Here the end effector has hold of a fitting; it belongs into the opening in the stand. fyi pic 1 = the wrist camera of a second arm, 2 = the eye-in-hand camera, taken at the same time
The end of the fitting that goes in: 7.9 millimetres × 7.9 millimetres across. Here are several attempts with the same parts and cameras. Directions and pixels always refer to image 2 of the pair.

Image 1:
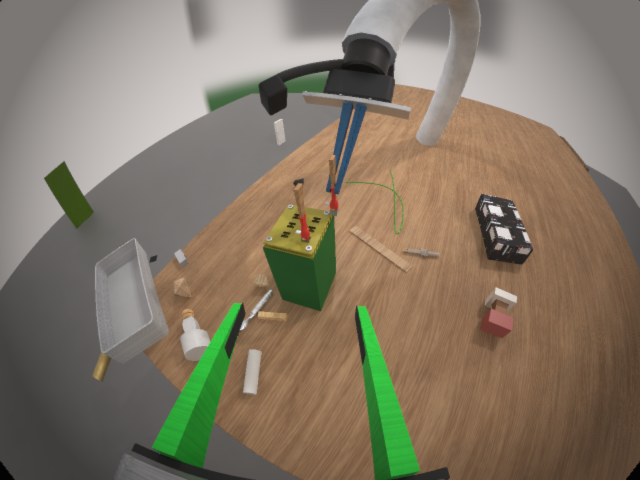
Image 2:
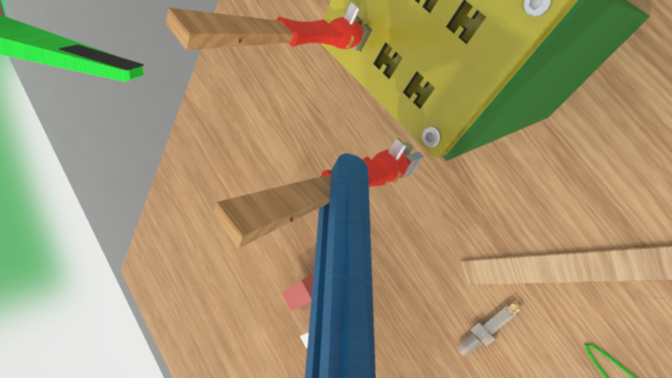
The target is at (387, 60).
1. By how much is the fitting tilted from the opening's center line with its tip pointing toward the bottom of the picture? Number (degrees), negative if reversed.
0

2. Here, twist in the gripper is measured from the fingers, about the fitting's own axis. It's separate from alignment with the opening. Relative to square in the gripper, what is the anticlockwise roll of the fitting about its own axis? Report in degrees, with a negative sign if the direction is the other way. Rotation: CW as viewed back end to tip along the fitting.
5

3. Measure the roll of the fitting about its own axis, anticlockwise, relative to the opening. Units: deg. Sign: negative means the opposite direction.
5

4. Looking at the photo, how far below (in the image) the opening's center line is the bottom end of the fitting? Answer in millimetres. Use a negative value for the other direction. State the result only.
33.3

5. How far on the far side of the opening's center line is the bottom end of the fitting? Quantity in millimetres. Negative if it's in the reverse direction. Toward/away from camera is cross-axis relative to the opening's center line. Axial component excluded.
-4.7

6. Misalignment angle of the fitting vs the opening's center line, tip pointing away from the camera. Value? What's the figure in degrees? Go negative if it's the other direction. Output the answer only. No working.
0

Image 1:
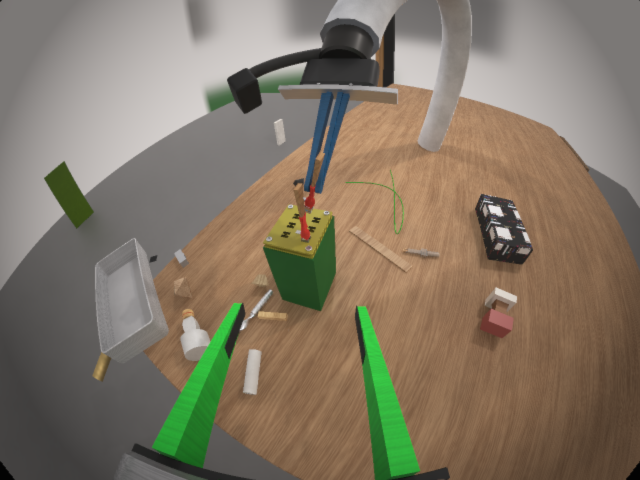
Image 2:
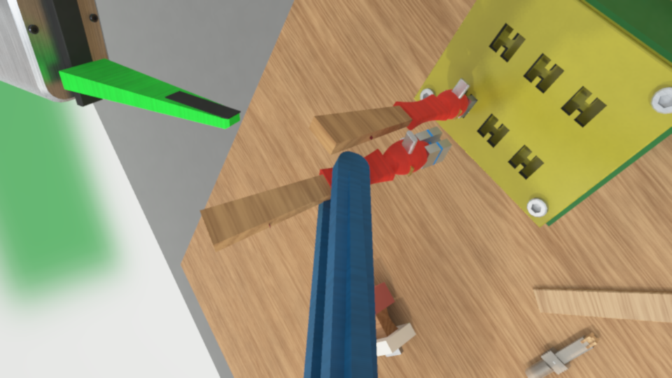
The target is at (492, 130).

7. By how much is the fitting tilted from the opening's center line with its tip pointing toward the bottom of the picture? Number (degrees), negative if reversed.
-1

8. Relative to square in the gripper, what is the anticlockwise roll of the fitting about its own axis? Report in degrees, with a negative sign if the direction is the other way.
-1

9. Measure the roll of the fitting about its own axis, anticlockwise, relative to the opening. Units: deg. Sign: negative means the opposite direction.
0

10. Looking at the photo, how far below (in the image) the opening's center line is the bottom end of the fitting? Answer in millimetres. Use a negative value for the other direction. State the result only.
-1.6

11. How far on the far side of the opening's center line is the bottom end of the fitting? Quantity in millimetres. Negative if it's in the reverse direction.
1.1

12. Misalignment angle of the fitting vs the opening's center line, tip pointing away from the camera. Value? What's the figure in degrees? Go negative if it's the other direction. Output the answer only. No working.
-19

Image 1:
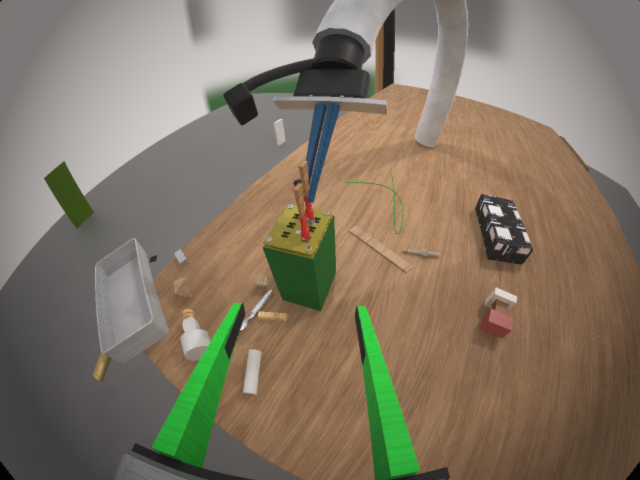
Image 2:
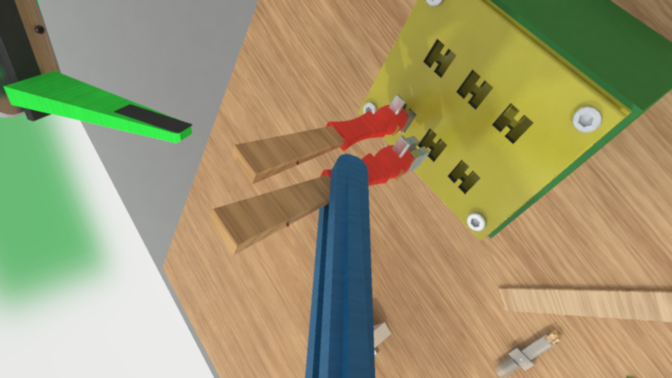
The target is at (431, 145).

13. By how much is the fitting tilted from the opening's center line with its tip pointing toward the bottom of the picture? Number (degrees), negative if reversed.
0

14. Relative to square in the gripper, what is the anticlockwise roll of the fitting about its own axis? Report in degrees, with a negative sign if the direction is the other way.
0

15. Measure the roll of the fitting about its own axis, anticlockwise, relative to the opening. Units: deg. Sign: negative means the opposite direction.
0

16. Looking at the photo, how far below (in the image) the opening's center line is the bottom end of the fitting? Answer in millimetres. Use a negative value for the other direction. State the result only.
0.0

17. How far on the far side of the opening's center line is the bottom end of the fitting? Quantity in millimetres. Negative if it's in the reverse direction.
0.0

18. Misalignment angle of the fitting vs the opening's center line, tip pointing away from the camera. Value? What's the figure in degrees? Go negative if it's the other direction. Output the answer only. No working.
0

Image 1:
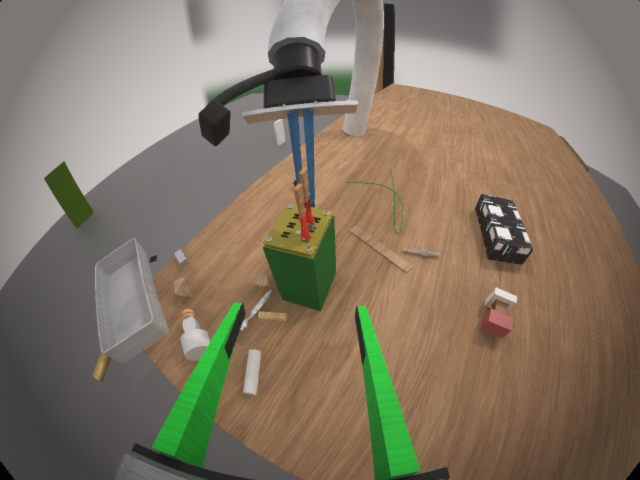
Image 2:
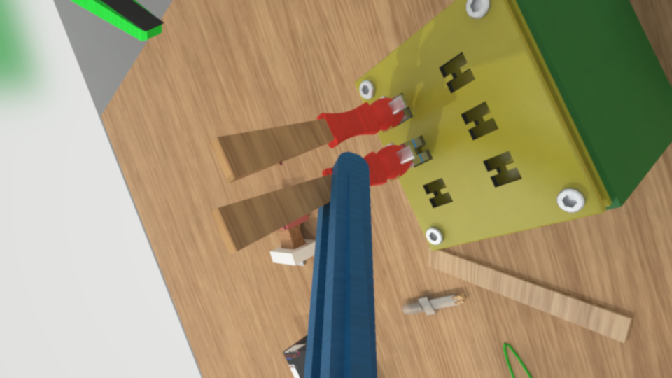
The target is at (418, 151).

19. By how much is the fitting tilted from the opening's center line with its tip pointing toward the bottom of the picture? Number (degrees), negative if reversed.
0

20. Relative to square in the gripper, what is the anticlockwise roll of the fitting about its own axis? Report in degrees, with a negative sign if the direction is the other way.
-23

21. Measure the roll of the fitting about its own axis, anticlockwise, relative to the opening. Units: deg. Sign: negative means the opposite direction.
0

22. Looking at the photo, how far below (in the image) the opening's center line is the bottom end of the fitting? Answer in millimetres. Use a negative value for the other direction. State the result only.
-0.1

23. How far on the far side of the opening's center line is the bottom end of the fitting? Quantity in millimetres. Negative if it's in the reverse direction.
-0.4

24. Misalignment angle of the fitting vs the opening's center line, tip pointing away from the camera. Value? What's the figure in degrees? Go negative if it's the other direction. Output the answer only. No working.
0

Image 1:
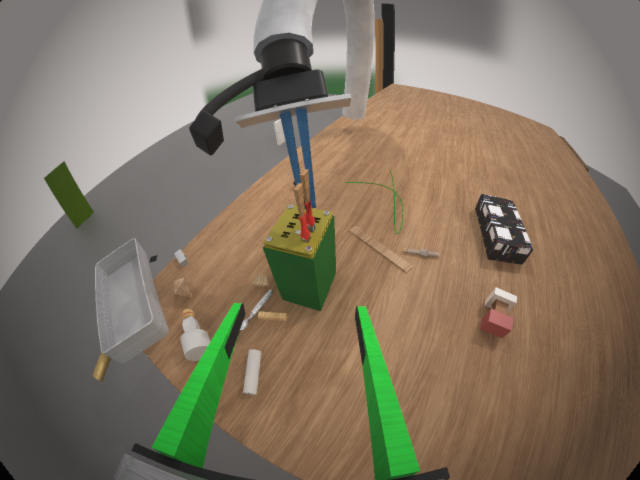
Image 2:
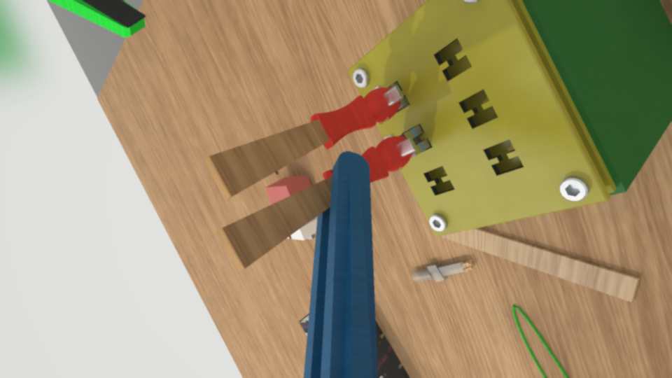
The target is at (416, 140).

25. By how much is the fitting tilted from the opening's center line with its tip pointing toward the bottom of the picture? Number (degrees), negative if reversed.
0

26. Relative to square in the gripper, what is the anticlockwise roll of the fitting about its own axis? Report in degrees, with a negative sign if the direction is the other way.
-24

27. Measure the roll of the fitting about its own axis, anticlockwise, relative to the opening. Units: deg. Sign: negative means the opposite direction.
0

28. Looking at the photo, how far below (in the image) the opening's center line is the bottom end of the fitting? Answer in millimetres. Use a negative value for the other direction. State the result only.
-0.1

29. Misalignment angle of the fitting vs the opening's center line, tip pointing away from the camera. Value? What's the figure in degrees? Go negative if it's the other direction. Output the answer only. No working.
0

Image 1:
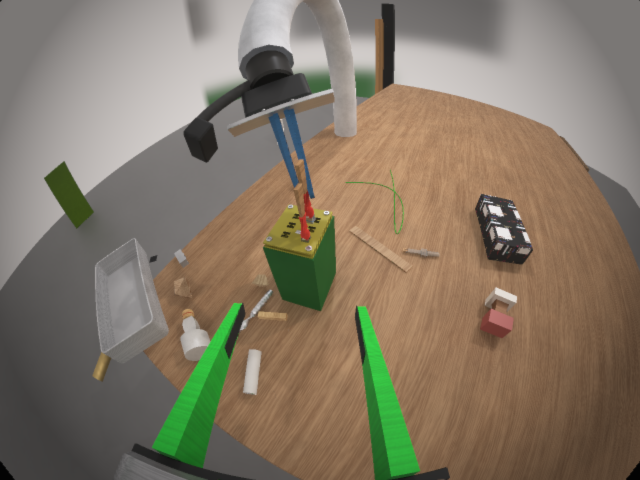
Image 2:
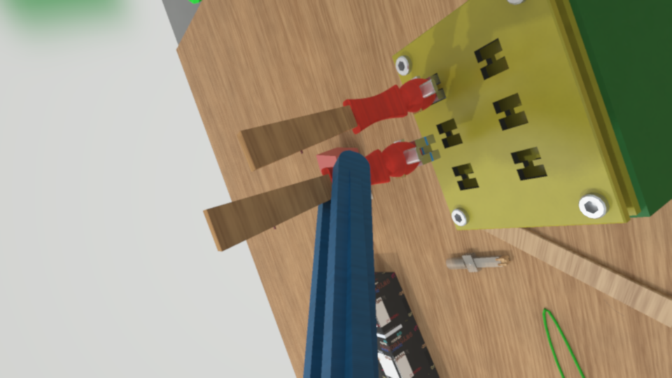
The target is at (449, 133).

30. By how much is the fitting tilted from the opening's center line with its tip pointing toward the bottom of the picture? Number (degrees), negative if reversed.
2

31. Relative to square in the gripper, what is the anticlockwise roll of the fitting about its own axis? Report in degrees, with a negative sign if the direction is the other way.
-30

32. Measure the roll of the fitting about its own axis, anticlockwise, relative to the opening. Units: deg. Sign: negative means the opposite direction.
-1

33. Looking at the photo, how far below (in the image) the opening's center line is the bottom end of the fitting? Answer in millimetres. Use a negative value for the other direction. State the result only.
1.8

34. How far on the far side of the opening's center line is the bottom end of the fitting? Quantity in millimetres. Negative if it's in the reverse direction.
0.0

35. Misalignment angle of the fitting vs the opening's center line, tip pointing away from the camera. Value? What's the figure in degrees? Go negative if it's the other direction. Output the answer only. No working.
3
